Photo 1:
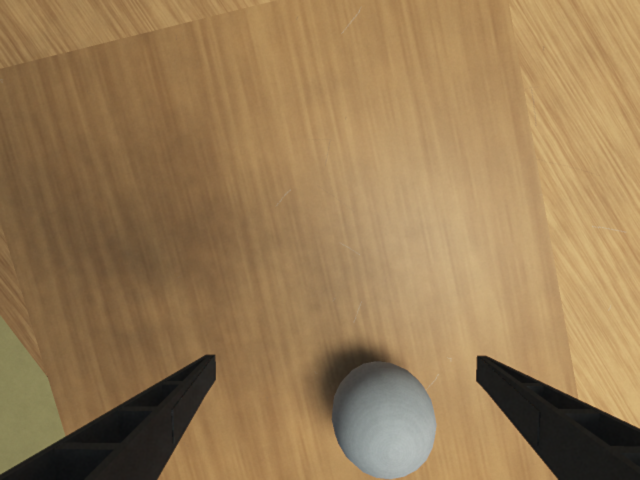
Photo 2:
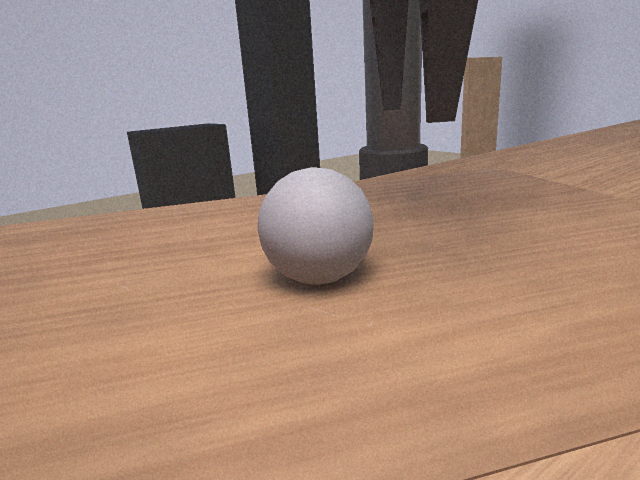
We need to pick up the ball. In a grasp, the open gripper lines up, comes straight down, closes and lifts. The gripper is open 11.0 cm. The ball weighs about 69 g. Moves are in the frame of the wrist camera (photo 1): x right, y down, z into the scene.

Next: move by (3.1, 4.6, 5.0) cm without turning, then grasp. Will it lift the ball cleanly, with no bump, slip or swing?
Yes.

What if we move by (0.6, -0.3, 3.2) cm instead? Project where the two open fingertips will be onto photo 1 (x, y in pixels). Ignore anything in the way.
(248, 336) and (457, 337)

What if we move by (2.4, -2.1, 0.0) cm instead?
(273, 318) and (533, 319)

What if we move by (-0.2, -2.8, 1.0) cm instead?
(218, 297) and (459, 297)

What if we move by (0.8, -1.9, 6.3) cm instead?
(262, 296) and (438, 296)

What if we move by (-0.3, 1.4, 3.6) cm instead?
(232, 365) and (436, 366)

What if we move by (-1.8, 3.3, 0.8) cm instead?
(180, 432) and (426, 434)

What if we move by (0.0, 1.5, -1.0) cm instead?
(207, 415) and (489, 417)

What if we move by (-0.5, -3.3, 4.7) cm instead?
(235, 276) and (427, 277)
